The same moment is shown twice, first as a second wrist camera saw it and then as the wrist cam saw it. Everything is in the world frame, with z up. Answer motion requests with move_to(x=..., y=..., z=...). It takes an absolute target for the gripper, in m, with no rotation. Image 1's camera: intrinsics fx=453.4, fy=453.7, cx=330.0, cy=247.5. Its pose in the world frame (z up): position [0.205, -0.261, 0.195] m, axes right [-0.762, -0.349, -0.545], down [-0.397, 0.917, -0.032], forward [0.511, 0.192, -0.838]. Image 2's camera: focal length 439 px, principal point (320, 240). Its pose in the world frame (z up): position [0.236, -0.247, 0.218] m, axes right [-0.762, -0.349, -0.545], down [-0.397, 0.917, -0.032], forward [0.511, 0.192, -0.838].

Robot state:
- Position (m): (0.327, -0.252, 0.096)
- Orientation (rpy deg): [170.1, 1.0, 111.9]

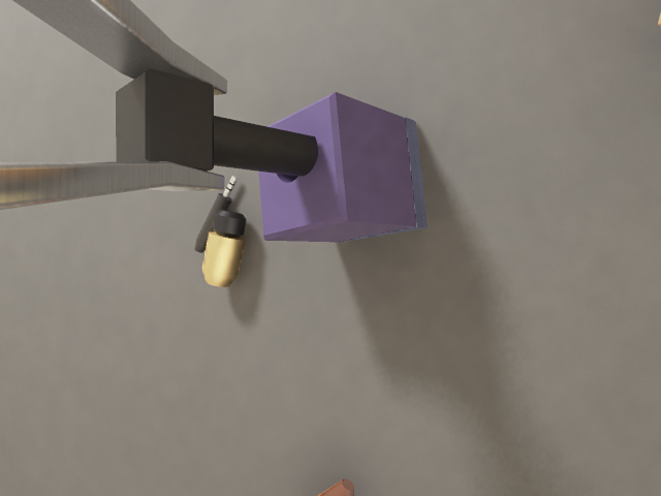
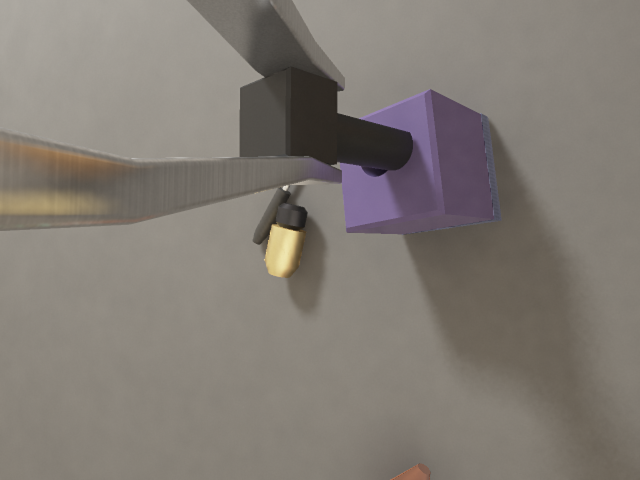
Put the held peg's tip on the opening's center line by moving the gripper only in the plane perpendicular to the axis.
move_to(x=0.336, y=-0.247, z=0.094)
